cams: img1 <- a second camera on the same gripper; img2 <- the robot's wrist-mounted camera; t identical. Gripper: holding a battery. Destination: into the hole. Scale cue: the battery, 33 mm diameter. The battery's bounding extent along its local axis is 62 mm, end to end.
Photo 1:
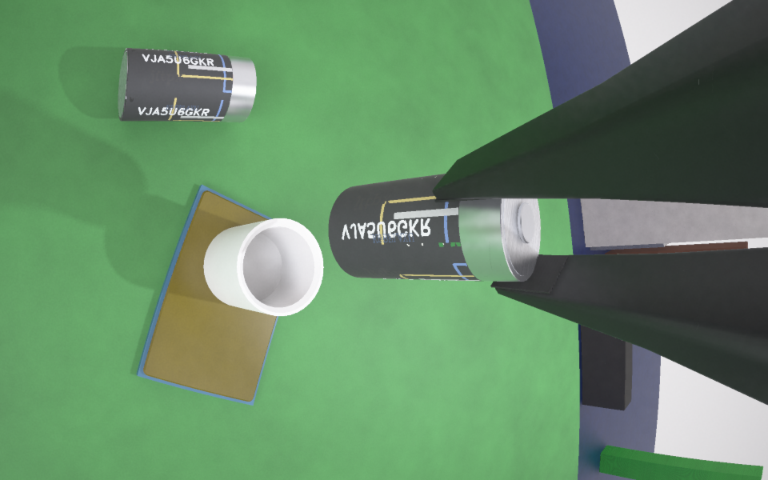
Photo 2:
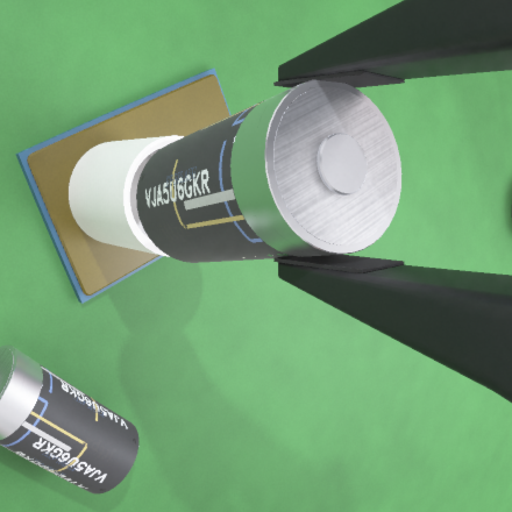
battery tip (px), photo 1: x=360, y=231
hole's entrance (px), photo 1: x=282, y=267
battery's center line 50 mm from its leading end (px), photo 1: x=488, y=224
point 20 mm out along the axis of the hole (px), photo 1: x=307, y=267
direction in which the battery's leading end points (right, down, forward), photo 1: [-0.79, 0.03, 0.61]
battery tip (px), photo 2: x=193, y=200
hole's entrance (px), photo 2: x=177, y=196
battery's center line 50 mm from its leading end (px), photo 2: x=305, y=173
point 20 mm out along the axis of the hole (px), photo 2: x=213, y=198
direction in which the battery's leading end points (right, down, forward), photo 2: [-0.41, 0.13, 0.90]
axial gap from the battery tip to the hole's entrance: 36 mm
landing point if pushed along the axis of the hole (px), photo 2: x=129, y=196
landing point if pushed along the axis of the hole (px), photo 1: x=308, y=237
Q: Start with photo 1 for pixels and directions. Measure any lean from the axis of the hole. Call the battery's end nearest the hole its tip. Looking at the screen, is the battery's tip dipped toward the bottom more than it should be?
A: No
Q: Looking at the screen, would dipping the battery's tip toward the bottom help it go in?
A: Yes
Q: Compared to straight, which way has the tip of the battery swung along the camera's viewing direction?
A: Toward the camera
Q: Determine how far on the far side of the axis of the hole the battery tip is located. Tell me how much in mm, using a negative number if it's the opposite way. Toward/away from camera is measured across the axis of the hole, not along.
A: 13
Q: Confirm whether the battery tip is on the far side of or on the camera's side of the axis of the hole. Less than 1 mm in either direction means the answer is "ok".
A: far side
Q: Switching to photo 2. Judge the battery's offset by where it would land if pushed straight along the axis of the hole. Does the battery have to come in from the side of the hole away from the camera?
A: No
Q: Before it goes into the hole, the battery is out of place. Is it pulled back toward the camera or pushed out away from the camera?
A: Pulled back
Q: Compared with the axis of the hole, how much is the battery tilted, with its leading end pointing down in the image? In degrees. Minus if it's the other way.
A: 8
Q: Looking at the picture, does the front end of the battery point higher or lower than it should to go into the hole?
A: lower
